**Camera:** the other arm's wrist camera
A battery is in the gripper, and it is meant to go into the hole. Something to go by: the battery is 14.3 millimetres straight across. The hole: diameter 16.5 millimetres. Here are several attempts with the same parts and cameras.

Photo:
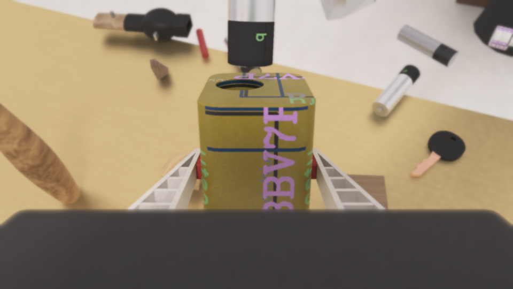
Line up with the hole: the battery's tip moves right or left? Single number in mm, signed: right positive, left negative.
-3.5
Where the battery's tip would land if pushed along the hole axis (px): (250, 89)

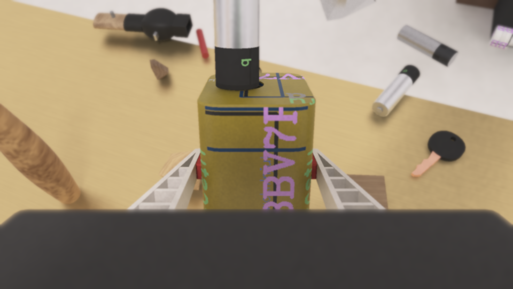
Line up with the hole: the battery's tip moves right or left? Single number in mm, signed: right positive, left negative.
0.8
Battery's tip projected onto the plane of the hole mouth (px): (237, 87)

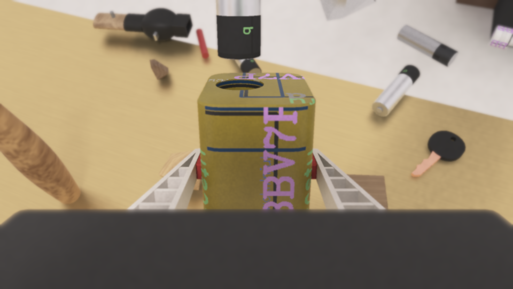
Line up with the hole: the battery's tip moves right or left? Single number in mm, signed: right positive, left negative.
0.0
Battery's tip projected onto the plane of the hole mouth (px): (239, 84)
